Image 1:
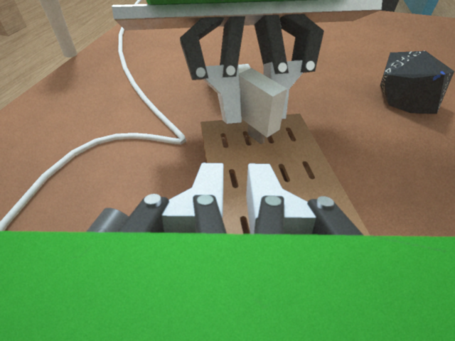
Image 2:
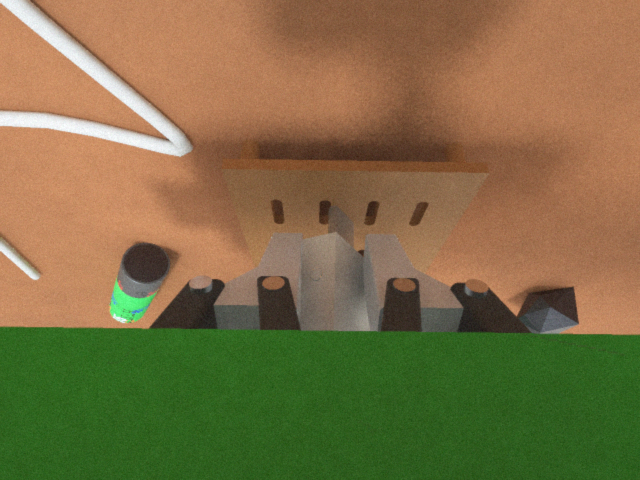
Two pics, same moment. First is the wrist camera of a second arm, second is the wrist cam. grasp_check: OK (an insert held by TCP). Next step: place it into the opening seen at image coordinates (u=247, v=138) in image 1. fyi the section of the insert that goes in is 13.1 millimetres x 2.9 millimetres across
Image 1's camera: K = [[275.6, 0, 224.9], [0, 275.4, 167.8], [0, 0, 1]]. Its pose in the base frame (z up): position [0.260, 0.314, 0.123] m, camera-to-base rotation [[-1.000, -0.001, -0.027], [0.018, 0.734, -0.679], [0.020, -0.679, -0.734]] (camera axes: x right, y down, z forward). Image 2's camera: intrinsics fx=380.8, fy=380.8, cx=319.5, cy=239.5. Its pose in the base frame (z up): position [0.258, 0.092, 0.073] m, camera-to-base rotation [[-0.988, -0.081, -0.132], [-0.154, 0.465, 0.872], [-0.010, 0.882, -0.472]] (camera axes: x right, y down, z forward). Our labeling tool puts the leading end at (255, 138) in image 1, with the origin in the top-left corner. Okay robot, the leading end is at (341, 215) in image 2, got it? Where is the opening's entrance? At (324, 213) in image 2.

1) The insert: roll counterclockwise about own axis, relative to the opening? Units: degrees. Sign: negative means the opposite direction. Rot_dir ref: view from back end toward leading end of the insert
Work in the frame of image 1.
30
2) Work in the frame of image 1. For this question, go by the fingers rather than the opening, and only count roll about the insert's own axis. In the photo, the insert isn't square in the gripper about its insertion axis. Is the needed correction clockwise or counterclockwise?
Clockwise
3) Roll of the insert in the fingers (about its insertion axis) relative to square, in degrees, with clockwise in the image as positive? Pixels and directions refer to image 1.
-30°
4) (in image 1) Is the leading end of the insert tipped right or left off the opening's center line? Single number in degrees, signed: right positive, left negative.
1
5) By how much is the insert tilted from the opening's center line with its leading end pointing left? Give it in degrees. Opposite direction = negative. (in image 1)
-1
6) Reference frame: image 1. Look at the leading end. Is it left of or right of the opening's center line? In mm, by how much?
right, 5.2 mm
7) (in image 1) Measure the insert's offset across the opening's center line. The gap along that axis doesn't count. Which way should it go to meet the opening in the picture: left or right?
Left
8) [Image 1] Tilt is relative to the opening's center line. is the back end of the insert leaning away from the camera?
no
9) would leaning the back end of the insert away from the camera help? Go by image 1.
yes
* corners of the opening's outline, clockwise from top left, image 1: (242, 131), (247, 131), (252, 145), (246, 145)
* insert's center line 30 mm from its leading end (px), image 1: (259, 96)
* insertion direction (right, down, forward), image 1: [-0.02, 0.68, 0.73]
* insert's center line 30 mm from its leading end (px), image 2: (339, 314)
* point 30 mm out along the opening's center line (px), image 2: (324, 310)
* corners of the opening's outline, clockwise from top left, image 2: (319, 200), (331, 200), (329, 224), (319, 224)
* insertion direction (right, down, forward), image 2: [0.01, -0.88, 0.47]
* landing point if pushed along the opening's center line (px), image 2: (341, 215)
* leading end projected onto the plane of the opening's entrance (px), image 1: (255, 138)
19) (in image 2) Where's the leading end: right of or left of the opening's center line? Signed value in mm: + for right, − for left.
5.1
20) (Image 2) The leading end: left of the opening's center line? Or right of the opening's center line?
right
